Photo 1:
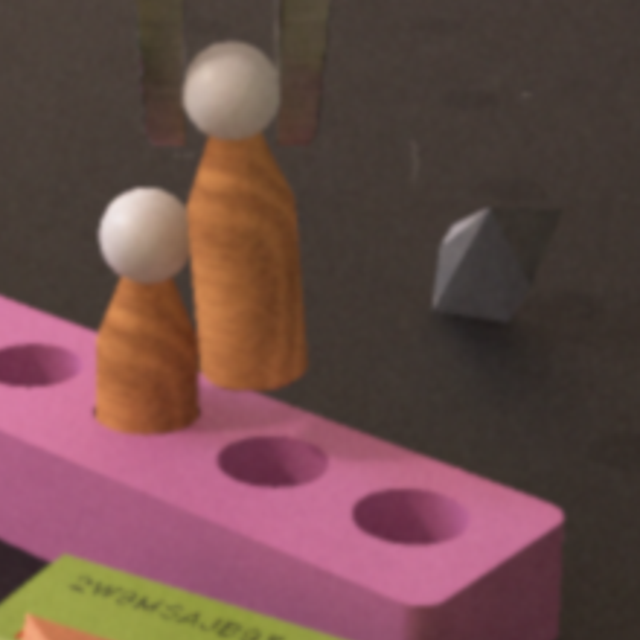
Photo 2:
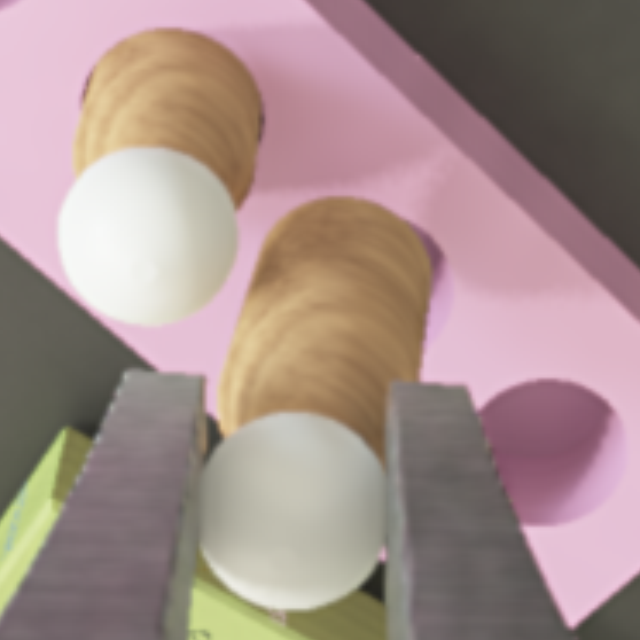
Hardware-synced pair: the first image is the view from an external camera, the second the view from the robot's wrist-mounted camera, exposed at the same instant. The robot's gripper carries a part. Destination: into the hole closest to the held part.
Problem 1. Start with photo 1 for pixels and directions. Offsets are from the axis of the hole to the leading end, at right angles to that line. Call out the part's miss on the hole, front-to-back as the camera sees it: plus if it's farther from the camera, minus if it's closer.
+5.0 mm
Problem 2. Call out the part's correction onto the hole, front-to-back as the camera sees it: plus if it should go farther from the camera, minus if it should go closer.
-5.0 mm
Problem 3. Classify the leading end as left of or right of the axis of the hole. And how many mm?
left, 2.2 mm
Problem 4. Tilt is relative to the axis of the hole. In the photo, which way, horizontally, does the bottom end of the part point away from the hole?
Right
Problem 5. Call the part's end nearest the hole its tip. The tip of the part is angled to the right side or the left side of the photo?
It is angled to the right side.
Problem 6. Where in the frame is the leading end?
(254, 370)
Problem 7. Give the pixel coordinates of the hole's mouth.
(272, 461)
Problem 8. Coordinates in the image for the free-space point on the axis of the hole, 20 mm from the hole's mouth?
(274, 300)
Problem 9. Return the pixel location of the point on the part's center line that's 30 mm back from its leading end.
(234, 127)
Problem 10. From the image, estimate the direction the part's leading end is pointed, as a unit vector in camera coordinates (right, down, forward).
[0.09, 0.97, 0.22]
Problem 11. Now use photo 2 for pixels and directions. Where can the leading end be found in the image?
(344, 276)
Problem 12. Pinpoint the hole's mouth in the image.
(366, 292)
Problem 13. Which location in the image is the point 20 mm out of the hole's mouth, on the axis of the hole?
(370, 412)
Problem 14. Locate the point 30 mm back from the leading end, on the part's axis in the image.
(301, 474)
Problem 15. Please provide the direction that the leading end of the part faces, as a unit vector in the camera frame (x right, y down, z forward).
[0.03, -0.45, 0.89]
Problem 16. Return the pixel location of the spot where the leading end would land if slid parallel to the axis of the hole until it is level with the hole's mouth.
(343, 228)
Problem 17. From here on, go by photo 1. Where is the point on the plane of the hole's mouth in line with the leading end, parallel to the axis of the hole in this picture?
(254, 441)
